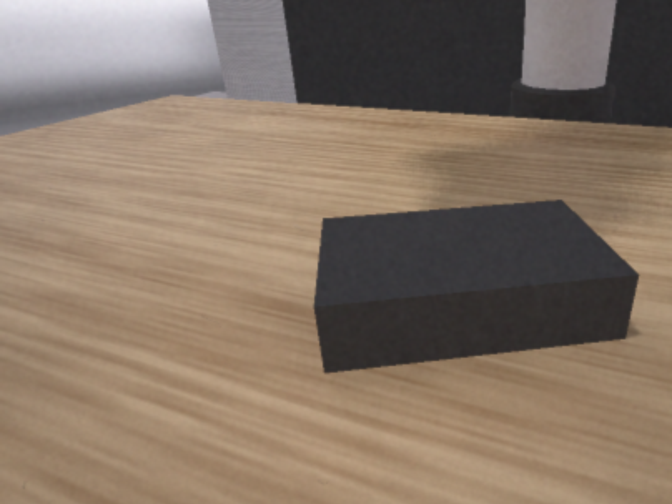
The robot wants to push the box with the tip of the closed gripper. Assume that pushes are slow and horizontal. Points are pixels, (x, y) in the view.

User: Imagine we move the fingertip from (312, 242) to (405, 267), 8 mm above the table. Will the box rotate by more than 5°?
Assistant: Yes
